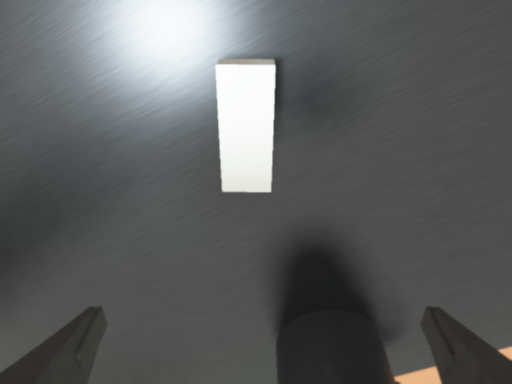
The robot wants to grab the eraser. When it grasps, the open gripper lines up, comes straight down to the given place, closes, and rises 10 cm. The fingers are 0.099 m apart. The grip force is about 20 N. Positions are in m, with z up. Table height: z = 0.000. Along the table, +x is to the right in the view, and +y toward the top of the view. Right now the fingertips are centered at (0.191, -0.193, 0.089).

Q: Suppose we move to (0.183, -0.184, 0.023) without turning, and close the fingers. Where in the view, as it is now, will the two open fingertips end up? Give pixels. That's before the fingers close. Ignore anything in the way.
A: (139, 186) and (354, 184)

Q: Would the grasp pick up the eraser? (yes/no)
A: no

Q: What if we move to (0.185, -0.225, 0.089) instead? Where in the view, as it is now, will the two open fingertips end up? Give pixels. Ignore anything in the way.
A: (108, 375) and (384, 376)
